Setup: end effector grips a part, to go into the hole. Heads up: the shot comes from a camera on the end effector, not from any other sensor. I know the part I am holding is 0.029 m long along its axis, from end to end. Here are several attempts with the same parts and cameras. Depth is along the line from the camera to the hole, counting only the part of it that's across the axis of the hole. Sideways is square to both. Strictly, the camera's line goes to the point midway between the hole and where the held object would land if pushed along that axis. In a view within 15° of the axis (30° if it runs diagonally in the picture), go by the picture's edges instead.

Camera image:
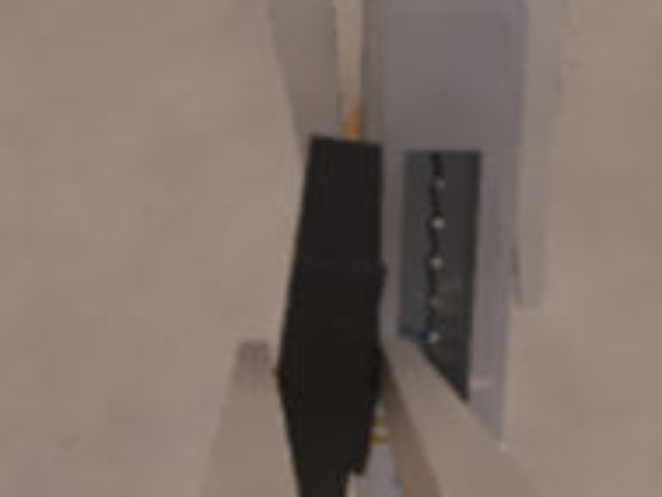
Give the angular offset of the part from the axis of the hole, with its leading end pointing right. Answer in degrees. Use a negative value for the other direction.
2
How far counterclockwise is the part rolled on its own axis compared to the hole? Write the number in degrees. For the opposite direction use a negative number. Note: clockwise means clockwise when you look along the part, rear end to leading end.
-7
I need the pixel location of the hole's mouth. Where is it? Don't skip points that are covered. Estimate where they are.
x=437, y=287
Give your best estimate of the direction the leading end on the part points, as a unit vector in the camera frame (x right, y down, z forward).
[0.09, -0.46, 0.89]
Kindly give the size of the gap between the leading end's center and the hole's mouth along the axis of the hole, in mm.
2.8

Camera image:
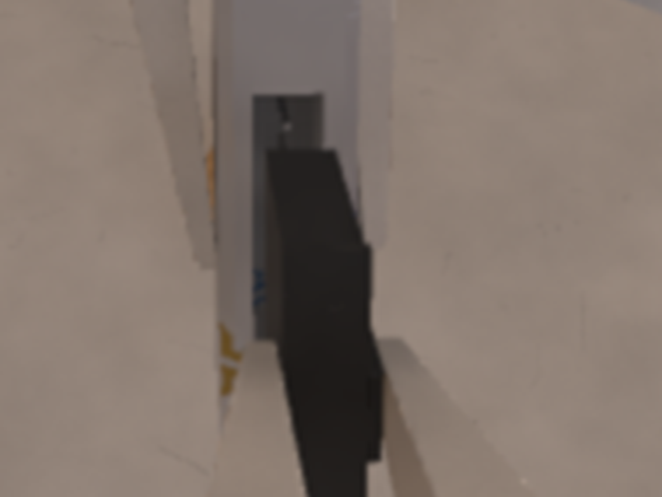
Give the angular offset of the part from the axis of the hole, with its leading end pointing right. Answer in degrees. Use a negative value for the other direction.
0
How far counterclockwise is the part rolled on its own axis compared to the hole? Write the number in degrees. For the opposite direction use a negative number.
0
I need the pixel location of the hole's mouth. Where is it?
x=287, y=224
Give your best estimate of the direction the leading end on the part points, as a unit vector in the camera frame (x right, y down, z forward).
[-0.02, -0.39, 0.92]
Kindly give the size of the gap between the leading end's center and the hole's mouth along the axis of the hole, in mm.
16.9

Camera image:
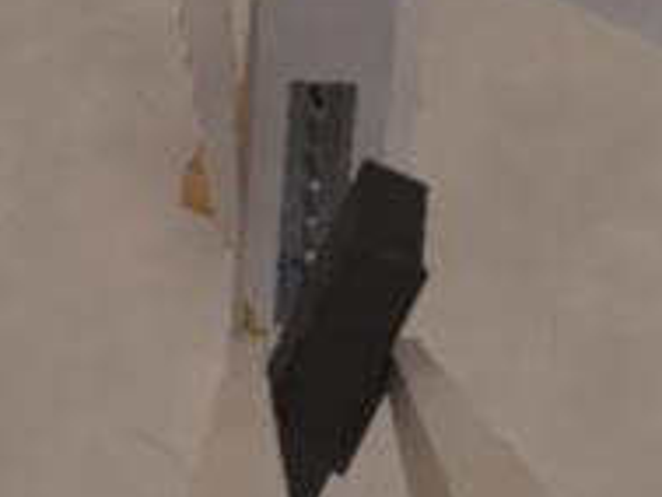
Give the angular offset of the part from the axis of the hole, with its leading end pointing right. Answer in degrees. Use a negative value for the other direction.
8
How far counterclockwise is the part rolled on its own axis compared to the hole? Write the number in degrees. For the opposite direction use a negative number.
-20
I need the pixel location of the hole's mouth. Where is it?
x=314, y=207
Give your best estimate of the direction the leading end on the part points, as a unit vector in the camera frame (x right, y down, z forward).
[0.14, -0.33, 0.93]
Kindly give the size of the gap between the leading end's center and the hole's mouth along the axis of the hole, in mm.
25.2

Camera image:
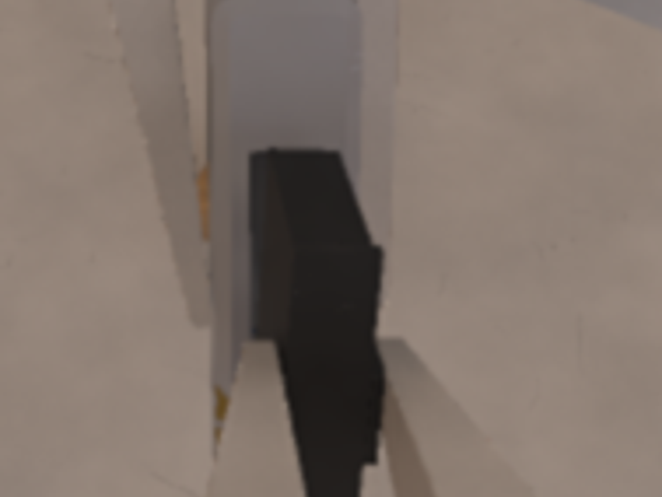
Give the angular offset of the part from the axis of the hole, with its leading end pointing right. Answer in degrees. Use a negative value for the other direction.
-1
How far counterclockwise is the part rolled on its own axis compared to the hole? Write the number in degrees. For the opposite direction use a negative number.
-4
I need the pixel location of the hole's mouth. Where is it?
x=286, y=285
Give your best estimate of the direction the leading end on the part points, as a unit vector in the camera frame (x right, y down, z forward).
[-0.04, -0.39, 0.92]
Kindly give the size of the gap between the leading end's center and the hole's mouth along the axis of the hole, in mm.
7.4

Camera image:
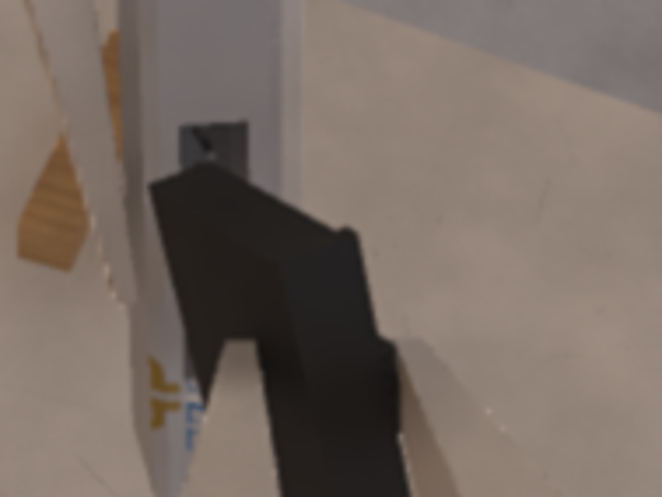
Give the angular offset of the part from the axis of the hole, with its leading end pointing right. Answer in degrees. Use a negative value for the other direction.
-14
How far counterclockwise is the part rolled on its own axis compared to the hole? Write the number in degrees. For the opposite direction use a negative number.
12
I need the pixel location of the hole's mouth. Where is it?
x=216, y=253
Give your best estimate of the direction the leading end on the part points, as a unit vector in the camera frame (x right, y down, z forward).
[-0.40, -0.29, 0.87]
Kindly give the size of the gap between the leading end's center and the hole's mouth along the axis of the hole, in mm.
17.2
